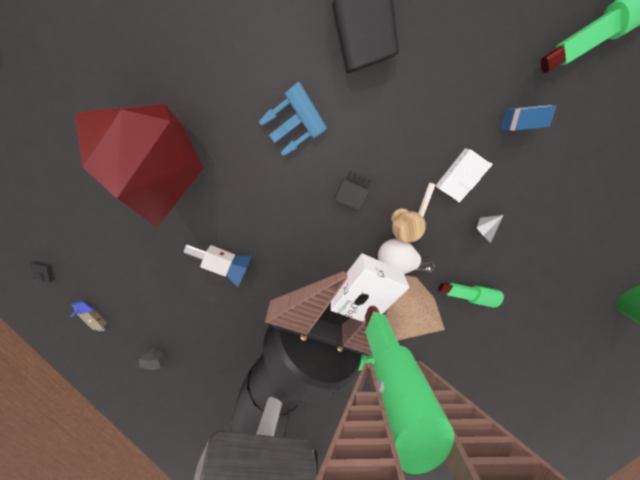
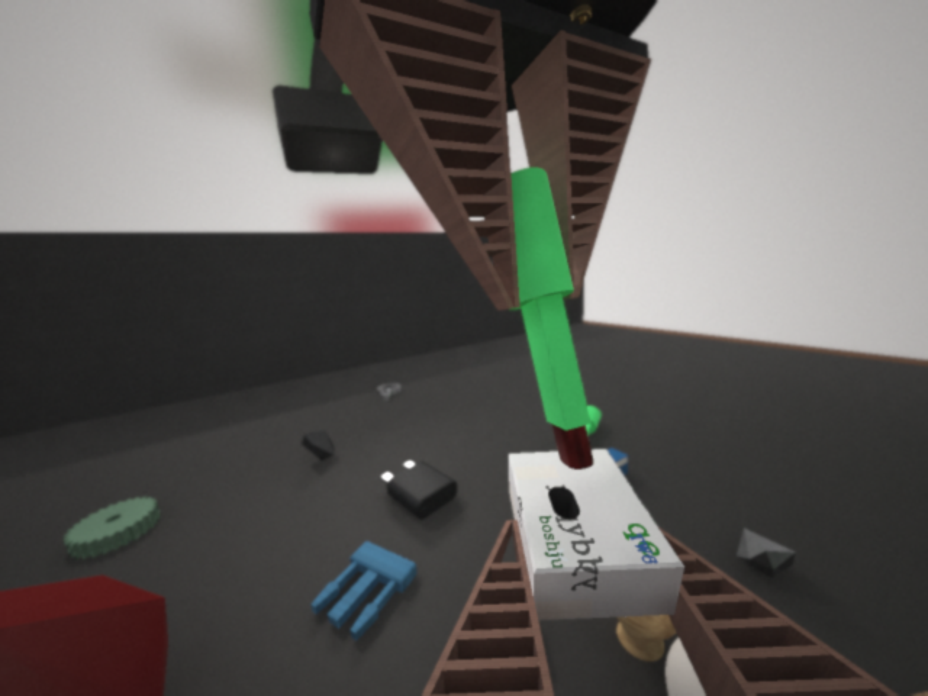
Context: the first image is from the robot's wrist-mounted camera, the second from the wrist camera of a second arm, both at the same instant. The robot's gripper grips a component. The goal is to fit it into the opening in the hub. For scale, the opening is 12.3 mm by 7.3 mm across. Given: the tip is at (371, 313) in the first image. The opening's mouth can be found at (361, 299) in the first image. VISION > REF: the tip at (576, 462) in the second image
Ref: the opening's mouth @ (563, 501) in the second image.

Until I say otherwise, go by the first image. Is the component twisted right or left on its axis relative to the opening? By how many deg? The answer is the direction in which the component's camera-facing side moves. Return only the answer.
Left, 10°
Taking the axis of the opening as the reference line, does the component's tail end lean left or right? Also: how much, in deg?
Right, 5°
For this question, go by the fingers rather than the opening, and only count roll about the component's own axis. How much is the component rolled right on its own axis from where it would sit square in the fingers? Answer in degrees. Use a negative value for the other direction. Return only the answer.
19
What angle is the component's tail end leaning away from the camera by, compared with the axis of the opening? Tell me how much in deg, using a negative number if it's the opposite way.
-21
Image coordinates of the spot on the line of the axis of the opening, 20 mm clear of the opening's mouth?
(366, 325)
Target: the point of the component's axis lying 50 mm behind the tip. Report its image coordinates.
(396, 376)
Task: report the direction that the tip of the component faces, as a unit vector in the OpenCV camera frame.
[0.01, -0.22, 0.98]
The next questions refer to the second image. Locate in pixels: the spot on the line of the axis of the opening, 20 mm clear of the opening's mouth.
(566, 440)
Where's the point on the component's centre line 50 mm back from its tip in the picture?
(536, 284)
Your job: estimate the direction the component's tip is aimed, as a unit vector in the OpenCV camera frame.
[0.22, 0.98, -0.02]
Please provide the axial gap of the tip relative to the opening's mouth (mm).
11.4 mm
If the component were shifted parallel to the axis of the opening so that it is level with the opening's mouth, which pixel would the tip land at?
(574, 495)
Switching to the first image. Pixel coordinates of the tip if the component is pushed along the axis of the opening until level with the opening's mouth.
(368, 299)
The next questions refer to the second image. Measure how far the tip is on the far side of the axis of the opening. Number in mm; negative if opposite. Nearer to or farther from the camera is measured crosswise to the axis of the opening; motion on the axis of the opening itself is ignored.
3.2
